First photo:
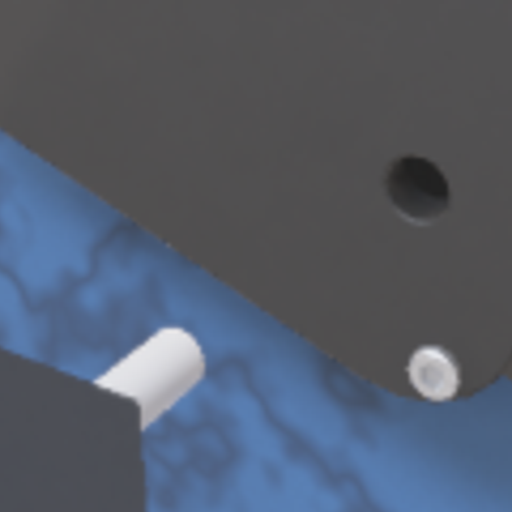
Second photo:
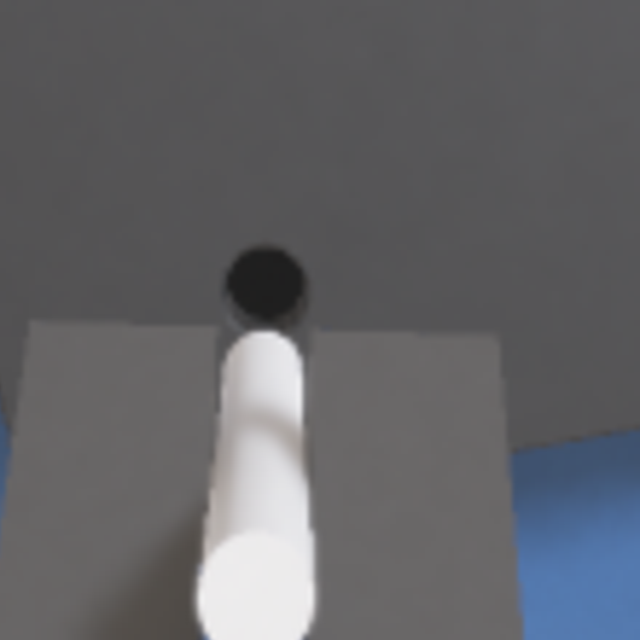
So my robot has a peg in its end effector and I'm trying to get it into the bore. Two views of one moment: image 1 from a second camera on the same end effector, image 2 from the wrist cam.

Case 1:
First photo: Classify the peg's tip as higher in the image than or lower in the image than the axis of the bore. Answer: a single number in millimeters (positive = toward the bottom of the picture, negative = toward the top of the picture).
-2.0
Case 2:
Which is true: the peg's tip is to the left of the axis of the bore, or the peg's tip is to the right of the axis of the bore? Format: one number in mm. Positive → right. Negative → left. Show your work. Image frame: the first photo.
Tip at (178, 357), bore at (416, 189)
Gap along the axis ≈ 41.5 mm
Pushed straight in, it lands at (379, 160)
Its miss has a component of 39.1 px left
Scale that way ≈ 10.77 px/mm
Offset = 39.1 / 10.77 = 3.6 mm
Final answer: -3.6
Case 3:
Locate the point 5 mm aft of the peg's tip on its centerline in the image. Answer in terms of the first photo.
(142, 386)
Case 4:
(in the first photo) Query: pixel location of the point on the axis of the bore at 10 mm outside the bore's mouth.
(378, 230)
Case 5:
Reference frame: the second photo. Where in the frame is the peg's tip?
(262, 374)
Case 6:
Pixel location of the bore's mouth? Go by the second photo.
(265, 292)
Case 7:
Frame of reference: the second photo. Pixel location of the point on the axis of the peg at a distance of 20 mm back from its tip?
(260, 456)
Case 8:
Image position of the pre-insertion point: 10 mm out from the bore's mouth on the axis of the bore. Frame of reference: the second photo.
(265, 324)
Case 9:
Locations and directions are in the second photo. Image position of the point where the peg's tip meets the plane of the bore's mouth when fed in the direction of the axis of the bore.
(264, 229)
